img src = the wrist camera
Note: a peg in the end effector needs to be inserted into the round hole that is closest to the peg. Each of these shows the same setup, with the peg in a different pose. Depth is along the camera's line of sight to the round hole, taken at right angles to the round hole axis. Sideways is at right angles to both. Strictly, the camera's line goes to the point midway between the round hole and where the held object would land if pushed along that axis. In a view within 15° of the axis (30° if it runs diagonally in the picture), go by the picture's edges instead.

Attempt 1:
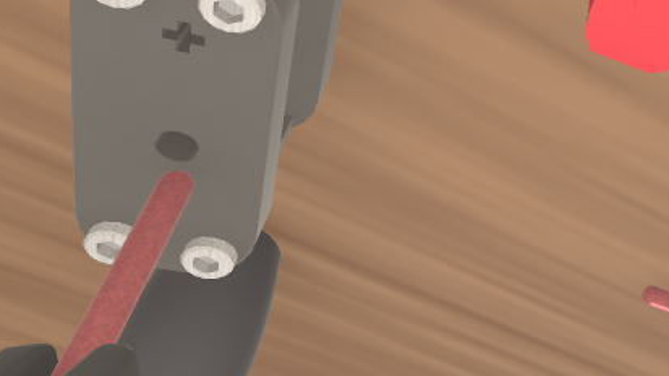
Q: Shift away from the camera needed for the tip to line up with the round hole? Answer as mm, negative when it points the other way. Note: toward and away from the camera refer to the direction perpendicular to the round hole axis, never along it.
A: -2.8
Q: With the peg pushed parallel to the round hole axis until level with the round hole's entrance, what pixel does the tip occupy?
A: (186, 165)

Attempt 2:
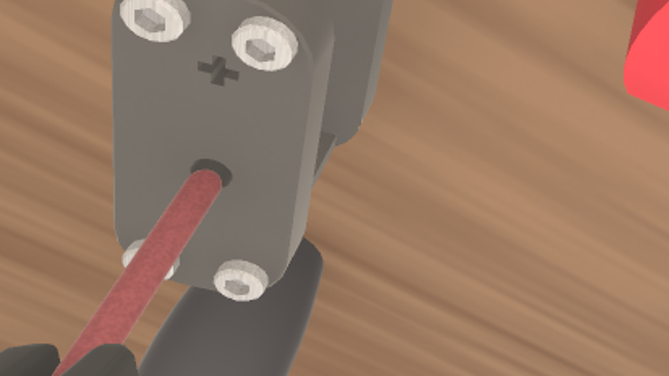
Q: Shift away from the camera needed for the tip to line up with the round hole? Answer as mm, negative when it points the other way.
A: 0.0
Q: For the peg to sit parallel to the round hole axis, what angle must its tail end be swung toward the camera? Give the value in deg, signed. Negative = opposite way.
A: 0
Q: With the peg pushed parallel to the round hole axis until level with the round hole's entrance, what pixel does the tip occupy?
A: (211, 173)

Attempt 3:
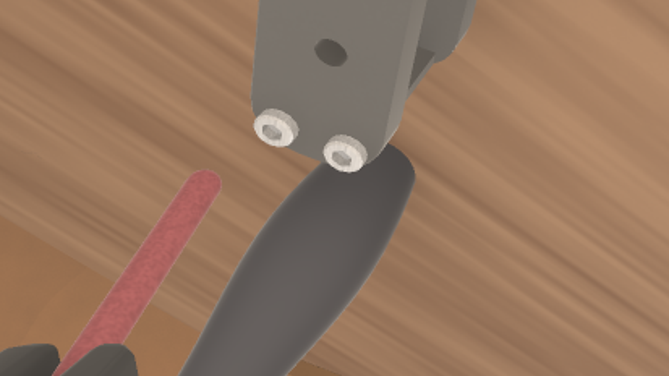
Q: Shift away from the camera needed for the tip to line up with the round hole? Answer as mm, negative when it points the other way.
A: +0.9
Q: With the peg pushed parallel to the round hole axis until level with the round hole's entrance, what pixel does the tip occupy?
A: (328, 45)

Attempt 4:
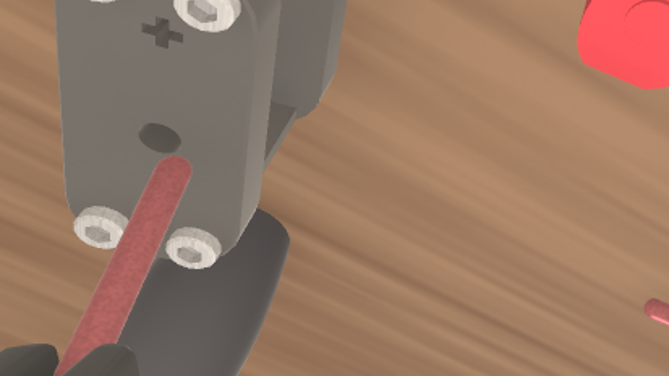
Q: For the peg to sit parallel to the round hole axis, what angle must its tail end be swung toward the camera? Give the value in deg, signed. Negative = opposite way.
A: 0
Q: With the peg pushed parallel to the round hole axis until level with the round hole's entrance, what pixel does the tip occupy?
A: (190, 143)

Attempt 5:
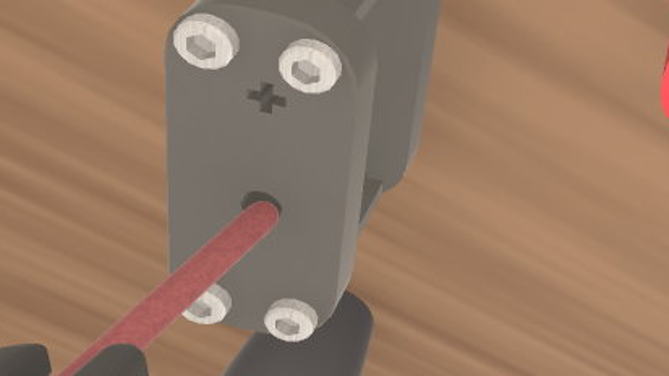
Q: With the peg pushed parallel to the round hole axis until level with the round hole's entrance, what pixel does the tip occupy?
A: (271, 206)

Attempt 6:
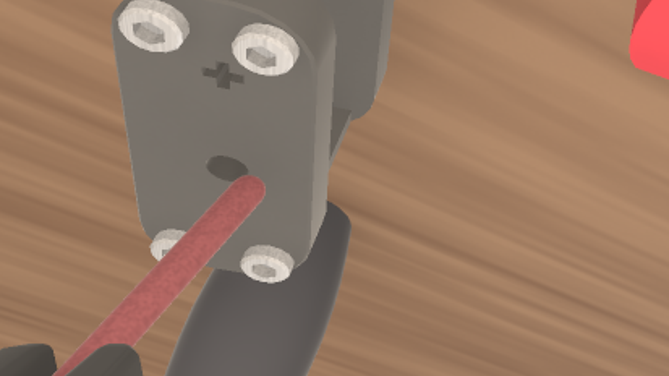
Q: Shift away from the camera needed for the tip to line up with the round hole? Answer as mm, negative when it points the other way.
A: +3.3
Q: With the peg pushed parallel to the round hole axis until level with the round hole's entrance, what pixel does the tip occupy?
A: (264, 166)

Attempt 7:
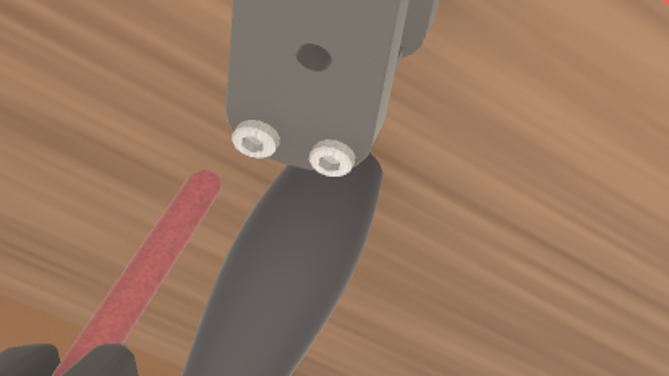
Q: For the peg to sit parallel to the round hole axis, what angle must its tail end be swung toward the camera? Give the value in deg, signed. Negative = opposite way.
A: 0
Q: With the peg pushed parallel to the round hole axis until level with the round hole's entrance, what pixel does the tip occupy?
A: (290, 54)
